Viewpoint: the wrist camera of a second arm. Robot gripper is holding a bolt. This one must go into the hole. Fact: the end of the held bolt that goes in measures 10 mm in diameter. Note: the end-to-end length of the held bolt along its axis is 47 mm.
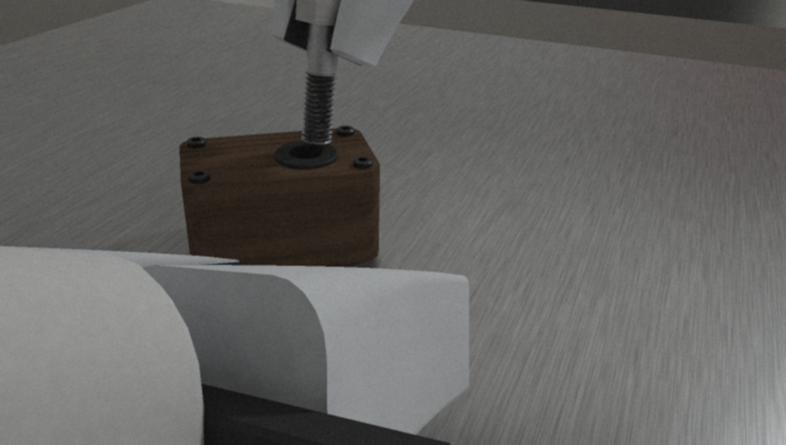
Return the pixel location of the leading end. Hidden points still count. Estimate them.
[316, 140]
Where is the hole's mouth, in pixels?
[306, 152]
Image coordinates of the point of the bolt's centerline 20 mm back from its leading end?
[320, 78]
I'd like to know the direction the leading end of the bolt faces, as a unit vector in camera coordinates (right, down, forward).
[-0.11, 0.93, 0.36]
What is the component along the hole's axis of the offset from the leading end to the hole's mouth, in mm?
2.5
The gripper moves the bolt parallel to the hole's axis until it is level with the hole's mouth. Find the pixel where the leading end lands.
[316, 147]
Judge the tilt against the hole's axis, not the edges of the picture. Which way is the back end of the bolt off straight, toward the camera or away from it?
Away from the camera, by 7°.
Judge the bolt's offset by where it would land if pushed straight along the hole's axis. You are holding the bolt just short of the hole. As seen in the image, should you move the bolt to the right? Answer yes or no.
No
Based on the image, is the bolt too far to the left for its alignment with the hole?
No
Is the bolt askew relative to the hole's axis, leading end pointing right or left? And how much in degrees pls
6° left
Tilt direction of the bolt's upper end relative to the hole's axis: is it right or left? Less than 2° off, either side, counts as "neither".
Right
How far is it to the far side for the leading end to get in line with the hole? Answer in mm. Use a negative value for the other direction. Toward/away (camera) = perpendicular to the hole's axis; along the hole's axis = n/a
-3.3
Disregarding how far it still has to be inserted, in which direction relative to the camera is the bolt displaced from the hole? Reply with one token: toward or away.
away
